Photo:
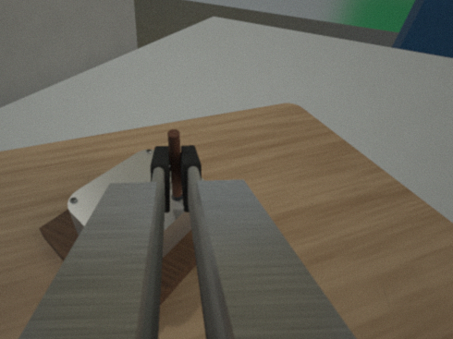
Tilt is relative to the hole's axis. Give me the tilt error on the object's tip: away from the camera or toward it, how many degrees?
Away from the camera, 4°
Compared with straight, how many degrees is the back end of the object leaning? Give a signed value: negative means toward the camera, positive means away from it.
-4°
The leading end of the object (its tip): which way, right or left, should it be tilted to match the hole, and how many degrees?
Left, 3°
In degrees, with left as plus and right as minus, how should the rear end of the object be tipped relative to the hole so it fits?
-3°
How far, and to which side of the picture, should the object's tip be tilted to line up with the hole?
3° to the left
